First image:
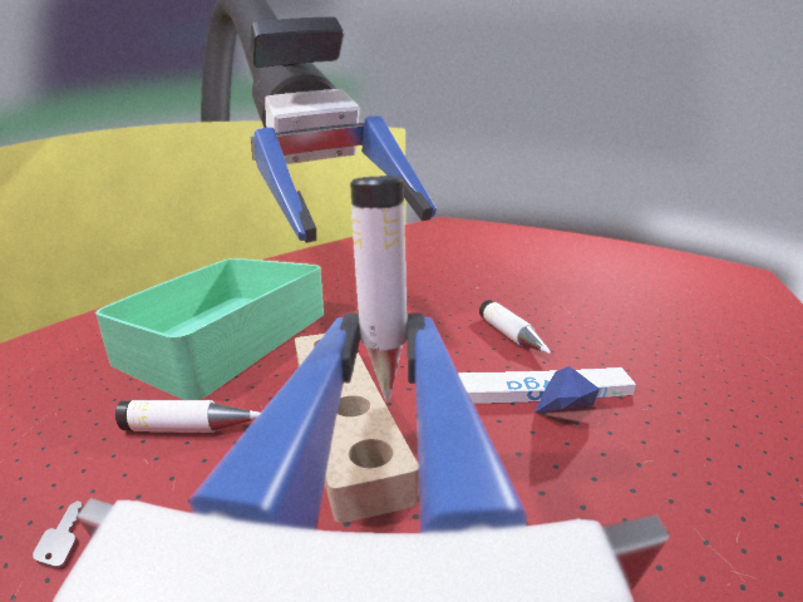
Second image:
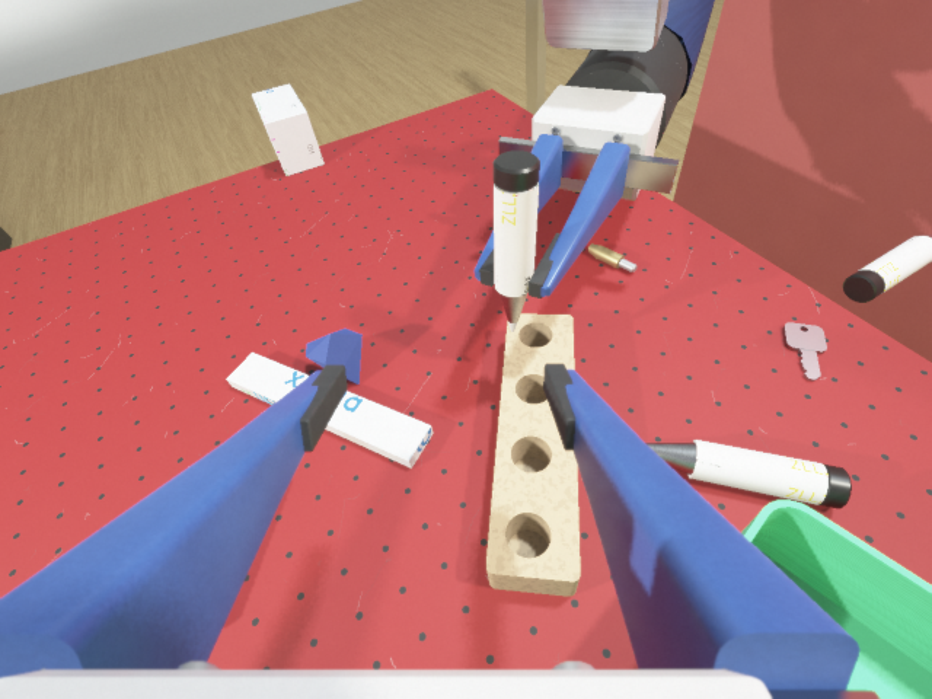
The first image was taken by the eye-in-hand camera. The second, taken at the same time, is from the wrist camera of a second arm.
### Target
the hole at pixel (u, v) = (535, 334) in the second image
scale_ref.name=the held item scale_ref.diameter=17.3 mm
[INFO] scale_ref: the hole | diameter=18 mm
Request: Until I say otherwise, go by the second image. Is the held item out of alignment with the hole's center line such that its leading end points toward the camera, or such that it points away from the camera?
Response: toward
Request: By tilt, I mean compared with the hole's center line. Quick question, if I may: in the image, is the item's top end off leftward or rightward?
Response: It is off 2° rightward.
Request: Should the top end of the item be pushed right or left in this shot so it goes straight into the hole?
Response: Left.
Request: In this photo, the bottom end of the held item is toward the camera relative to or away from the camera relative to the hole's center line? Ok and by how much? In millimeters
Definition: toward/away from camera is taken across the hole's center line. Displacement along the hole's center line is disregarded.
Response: toward, 11 mm
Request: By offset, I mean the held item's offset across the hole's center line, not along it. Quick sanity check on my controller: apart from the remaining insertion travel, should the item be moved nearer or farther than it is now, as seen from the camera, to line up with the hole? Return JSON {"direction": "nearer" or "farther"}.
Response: {"direction": "farther"}
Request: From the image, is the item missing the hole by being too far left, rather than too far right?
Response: Yes
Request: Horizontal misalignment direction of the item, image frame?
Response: left
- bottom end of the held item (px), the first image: (387, 400)
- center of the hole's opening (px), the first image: (370, 453)
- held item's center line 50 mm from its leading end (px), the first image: (381, 286)
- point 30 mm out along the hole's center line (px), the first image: (366, 391)
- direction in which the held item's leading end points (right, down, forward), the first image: [0.03, 0.92, 0.40]
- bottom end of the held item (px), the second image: (512, 330)
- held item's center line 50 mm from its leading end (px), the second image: (514, 246)
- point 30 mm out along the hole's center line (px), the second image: (536, 293)
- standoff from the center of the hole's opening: 16 mm
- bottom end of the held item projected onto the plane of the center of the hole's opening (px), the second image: (513, 351)
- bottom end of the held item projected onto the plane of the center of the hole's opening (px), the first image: (388, 430)
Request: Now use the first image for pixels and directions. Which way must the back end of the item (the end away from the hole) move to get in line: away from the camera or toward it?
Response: Away from the camera
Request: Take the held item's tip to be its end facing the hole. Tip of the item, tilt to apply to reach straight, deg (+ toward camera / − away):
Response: 3°
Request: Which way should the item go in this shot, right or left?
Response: It should go left.
